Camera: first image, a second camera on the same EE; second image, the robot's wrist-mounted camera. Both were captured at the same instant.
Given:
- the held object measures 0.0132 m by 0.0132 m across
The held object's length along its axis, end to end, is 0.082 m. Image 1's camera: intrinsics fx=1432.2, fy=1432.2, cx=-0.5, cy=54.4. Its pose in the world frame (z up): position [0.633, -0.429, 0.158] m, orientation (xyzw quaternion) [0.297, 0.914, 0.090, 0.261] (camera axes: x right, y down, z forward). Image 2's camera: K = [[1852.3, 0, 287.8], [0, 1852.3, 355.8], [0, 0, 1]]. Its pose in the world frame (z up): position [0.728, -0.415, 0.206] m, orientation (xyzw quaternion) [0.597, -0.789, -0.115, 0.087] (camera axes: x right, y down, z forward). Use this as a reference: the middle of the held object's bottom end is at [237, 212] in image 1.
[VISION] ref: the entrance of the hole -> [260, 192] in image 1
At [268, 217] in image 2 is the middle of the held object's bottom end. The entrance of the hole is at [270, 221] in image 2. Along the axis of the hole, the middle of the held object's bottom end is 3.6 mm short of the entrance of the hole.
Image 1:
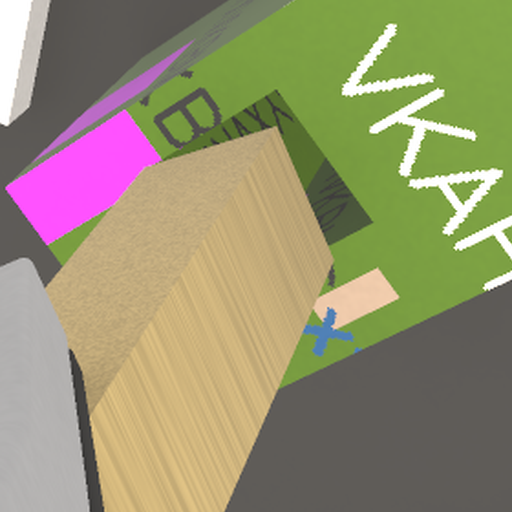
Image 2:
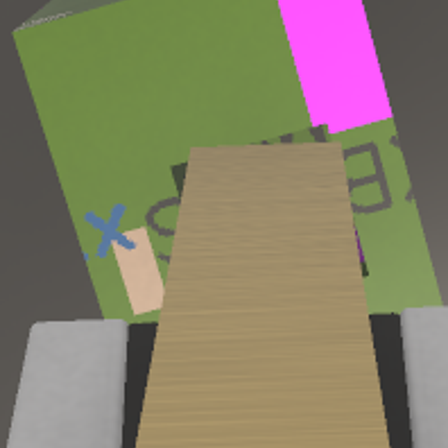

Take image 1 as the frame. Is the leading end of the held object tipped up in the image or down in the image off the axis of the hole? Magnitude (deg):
Down, 2 degrees
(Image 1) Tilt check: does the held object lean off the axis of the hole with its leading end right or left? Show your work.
Leading end at [237, 212]
30 mm back along its center line: [135, 377]
If it were straight, that would be at [120, 383]
The difference has a component of 15.3 px right
At about 13.47 px/mm, that's 15.3 / 13.47 = 1.1 mm
Its rear end leans asin(1.1 / 30) = 2° that way, so its leading end points left
=> Left
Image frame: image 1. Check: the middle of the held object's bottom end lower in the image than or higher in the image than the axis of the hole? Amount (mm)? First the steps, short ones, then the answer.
Leading end at [237, 212], hole at [260, 192]
Gap along the axis ≈ 3.6 mm
Pushed straight in, it lands at [248, 196]
Its miss has a component of 6.0 px down in the image
Scale that way ≈ 9.81 px/mm
Offset = 6.0 / 9.81 = 0.6 mm
=> Lower, 0.6 mm
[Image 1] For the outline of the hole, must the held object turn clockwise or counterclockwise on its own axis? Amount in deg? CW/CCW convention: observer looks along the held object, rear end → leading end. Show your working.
Across its leading end, its midline runs from [208, 147] to [265, 277]
Matched to the hole, that would run from [194, 153] to [280, 271]
So it's rolled about 14° clockwise
=> Counterclockwise, 14 degrees
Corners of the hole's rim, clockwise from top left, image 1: [153, 164], [276, 89], [373, 222], [245, 290]
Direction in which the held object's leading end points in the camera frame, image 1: [0.39, -0.30, 0.87]
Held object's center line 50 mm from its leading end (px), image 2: [267, 419]
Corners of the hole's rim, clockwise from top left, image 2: [170, 166], [326, 122], [369, 275], [215, 317]
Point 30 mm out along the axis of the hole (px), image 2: [266, 307]
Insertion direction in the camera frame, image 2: [0.00, -0.29, 0.96]
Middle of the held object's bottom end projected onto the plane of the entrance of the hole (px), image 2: [269, 208]
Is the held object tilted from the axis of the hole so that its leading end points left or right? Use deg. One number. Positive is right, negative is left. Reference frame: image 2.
-1
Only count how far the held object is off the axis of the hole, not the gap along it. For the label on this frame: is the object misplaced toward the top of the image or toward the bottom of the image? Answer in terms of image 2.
Top
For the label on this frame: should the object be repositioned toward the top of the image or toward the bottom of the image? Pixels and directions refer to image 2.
Bottom
